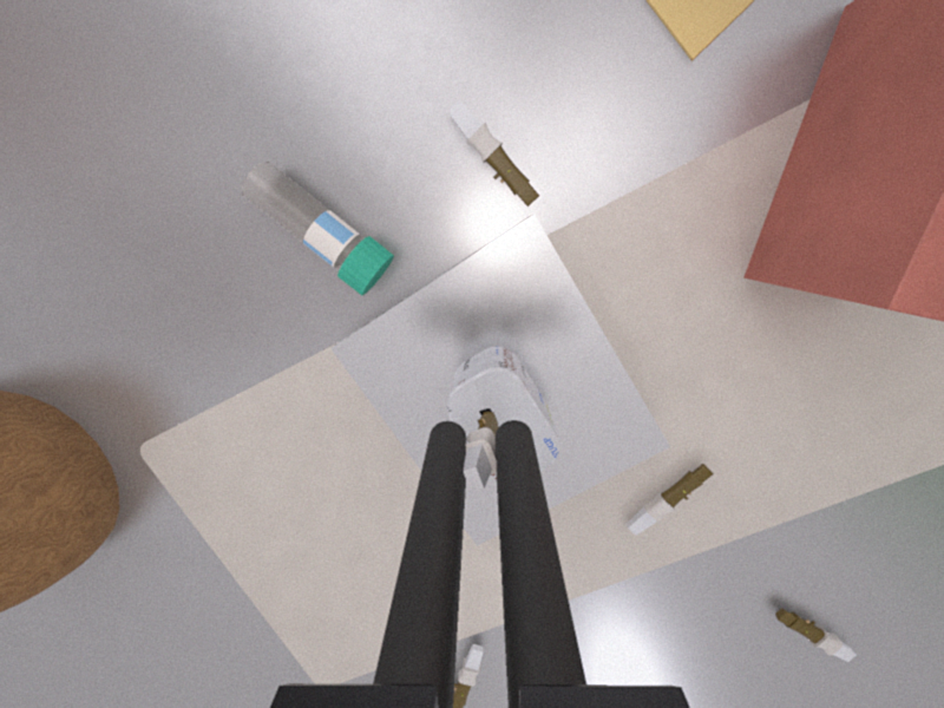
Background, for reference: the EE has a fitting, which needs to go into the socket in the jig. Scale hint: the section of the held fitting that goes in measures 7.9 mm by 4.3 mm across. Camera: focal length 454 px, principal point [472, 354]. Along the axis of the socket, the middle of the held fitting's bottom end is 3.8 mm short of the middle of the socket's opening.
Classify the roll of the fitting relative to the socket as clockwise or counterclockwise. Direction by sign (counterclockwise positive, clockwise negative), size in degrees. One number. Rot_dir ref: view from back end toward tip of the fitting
-11

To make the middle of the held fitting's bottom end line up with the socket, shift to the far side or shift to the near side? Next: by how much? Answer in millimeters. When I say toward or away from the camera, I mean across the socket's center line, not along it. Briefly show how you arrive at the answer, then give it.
Tip at [491, 419], socket at [488, 416]
Gap along the axis ≈ 3.8 mm
Pushed straight in, it lands at [491, 415]
Its miss has a component of 0.7 px to the near side
Scale that way ≈ 2.18 px/mm
Offset = 0.7 / 2.18 = 0.3 mm
=> 0.3 mm to the far side

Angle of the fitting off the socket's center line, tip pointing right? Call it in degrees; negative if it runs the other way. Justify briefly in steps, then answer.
Tip at [491, 419]
50 mm back along its center line: [476, 469]
If it were straight, that would be at [489, 486]
The difference has a component of 13.7 px left
At about 3.24 px/mm, that's 13.7 / 3.24 = 4.2 mm
Its back end leans asin(4.2 / 50) = 5° that way, so its tip points right
=> 5
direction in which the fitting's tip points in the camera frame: [0.13, -0.17, 0.98]
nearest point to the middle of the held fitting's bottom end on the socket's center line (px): [488, 420]
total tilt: 8°
